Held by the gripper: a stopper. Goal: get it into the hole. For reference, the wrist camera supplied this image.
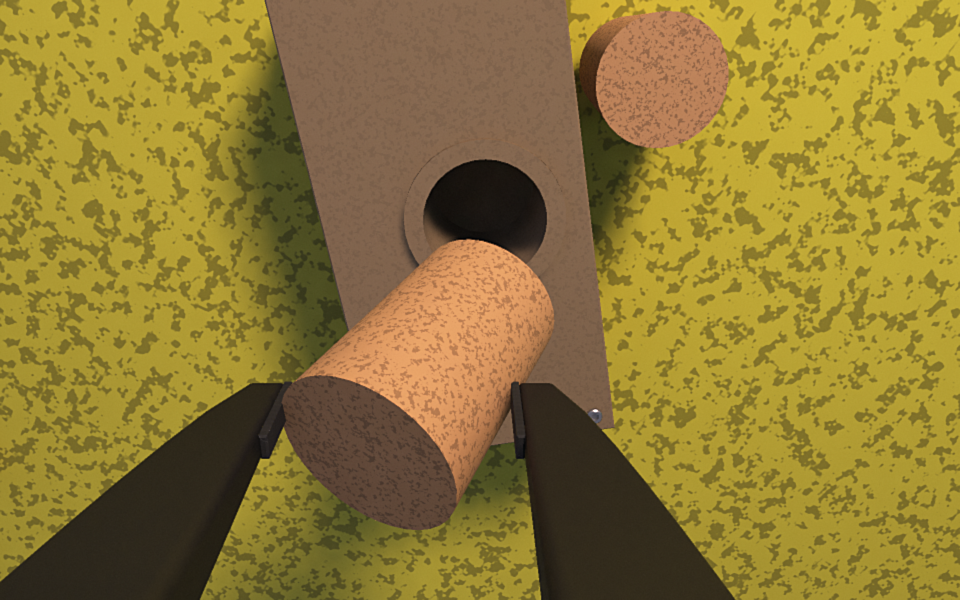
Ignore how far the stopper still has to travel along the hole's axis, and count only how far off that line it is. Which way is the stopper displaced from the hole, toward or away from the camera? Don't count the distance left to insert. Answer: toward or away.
away
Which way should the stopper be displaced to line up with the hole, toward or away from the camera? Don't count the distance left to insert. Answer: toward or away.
toward
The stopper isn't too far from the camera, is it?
Yes, it is.
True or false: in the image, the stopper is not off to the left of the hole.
False
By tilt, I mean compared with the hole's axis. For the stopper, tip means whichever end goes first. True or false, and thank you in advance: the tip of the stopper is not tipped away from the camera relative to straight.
True
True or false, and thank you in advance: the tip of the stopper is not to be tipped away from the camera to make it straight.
False
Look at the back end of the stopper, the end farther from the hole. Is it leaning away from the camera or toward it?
Away
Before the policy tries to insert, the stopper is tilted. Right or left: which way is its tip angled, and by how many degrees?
Right, 27.7 degrees
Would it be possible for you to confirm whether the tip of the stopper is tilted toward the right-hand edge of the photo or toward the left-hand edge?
It is tilted toward the right-hand edge.
